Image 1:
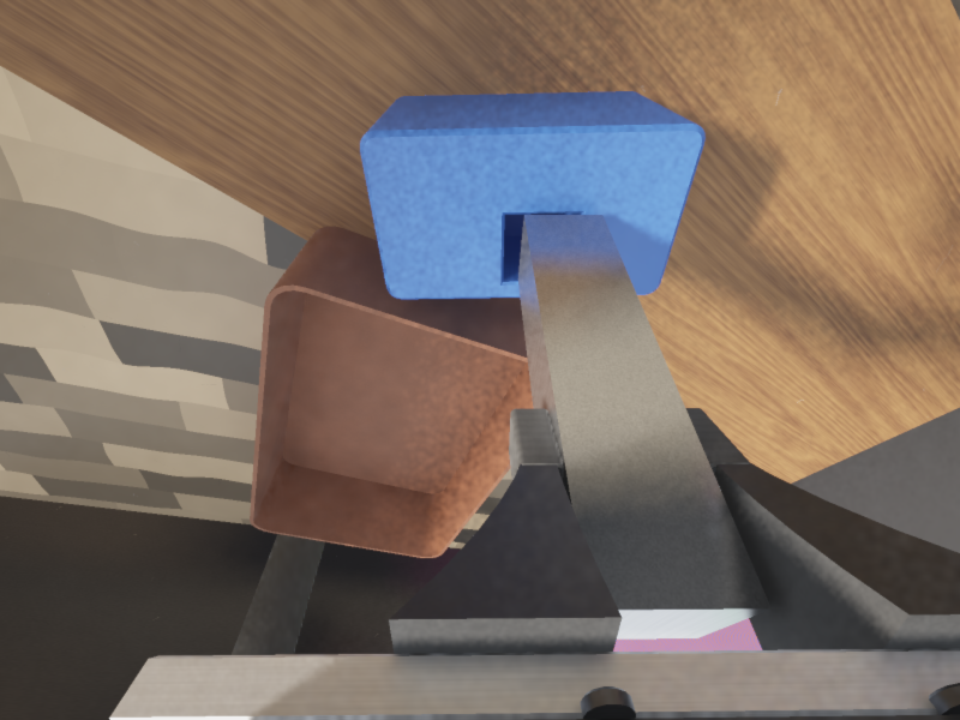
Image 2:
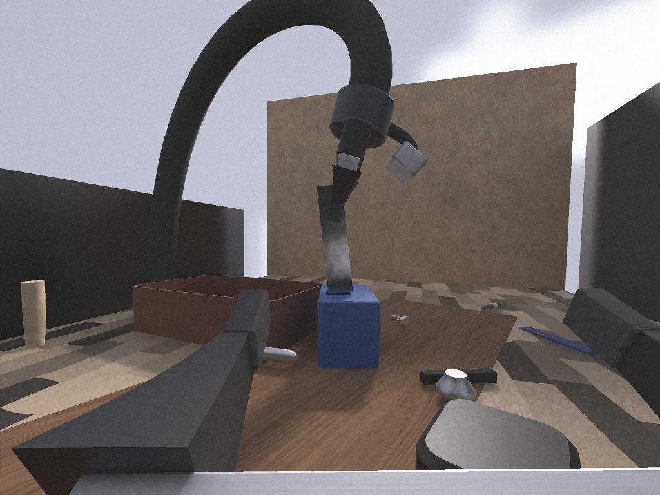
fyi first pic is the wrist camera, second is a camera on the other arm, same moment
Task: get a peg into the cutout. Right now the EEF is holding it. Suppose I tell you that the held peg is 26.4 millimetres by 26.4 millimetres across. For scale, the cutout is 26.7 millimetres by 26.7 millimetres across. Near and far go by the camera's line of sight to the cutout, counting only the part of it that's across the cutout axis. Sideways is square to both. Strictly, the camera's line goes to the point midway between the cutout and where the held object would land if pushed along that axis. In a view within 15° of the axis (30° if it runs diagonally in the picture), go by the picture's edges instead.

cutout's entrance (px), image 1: (540, 250)
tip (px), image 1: (557, 249)
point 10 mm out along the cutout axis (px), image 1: (543, 263)
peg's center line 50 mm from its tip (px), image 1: (582, 349)
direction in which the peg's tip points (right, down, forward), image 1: [-0.01, -0.74, 0.67]
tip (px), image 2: (340, 290)
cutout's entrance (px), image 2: (338, 292)
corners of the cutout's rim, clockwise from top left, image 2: (326, 290), (349, 290), (351, 294), (326, 294)
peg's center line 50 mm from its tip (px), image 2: (335, 245)
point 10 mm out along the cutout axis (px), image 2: (338, 283)
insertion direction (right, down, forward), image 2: [-0.01, 1.00, 0.05]
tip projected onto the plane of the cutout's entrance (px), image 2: (340, 293)
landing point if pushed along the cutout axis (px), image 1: (556, 245)
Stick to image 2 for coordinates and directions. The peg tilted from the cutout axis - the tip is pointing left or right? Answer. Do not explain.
right
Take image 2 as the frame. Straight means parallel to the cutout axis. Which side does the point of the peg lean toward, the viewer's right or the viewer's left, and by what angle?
The viewer's right, 7°
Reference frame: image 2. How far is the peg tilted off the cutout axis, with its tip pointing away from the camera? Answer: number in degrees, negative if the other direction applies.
0
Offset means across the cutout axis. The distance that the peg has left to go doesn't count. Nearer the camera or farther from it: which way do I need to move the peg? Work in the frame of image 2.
Farther from it.
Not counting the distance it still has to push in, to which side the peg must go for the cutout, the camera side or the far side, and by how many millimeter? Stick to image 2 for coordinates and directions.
To the far side, 5.6 mm.
